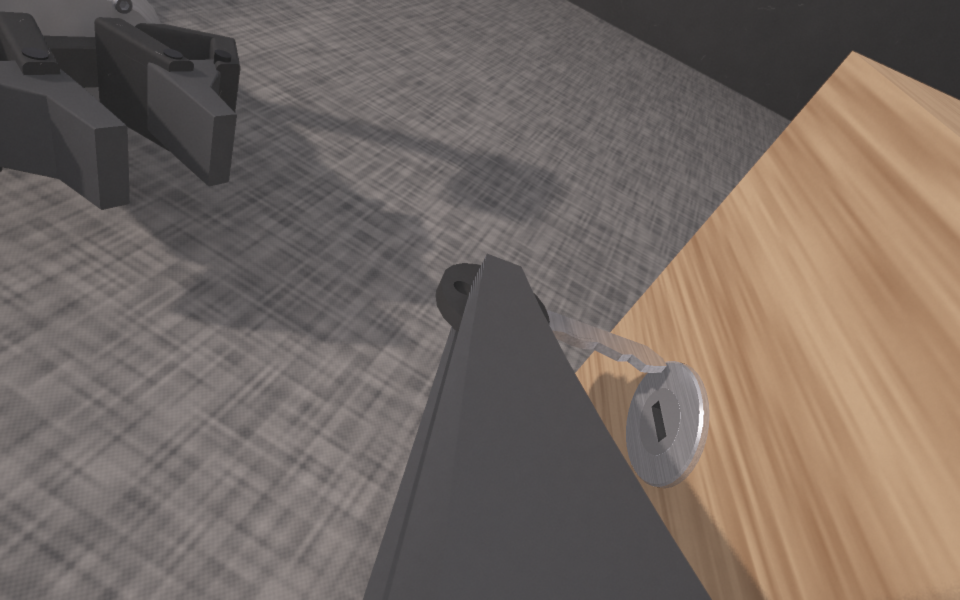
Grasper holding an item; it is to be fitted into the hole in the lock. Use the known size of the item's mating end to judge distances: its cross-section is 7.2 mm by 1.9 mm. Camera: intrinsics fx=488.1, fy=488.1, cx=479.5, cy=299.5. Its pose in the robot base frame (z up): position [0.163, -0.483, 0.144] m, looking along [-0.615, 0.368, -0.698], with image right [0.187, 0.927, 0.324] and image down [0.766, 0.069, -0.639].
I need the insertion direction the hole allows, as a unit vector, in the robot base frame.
[0.28, 0.96, 0.00]
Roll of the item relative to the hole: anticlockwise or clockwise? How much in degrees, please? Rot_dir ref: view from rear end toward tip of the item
13 deg anticlockwise
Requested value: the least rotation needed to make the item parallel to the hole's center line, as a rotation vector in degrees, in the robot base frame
[4, -1, 1]
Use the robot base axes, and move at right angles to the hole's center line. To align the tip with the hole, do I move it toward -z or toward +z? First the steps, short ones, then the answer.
Move toward the bottom of the picture ≈ 10.7 mm, along [0.74, -0.21, -0.64]
Move away from the viewer ≈ -0.4 mm, along [-0.62, 0.18, -0.77]
z: 10.7 × -0.64 + -0.4 × -0.77 = -6.5 mm
Answer: -z
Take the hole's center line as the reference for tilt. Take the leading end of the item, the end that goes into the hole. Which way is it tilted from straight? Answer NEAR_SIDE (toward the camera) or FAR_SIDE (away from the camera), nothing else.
FAR_SIDE
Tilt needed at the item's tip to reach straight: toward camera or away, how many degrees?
Toward, 3°
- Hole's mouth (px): (658, 421)
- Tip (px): (662, 365)
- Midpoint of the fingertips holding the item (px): (485, 291)
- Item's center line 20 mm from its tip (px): (574, 334)
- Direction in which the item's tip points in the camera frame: [0.92, 0.33, 0.22]
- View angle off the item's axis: 55 deg
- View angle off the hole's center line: 57 deg
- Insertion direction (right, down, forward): [0.94, 0.28, 0.18]
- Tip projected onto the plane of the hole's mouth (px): (670, 367)
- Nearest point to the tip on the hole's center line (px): (650, 418)
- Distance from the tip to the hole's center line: 10.7 mm
